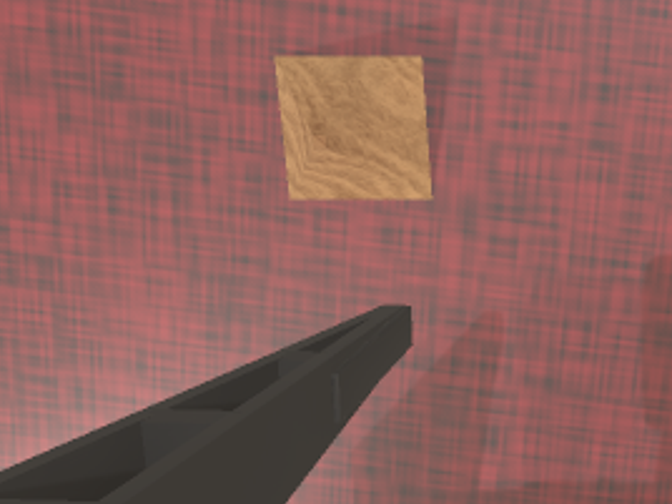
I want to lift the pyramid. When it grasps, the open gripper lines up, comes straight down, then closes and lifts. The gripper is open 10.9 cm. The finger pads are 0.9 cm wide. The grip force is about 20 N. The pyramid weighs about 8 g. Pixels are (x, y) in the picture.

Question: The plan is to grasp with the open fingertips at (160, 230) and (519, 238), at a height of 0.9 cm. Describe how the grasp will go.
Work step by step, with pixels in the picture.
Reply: Way in: clear.
Between the pads: nothing. They close 1.4 cm to the side of it.
Answer: The fingers miss it, and close on air.
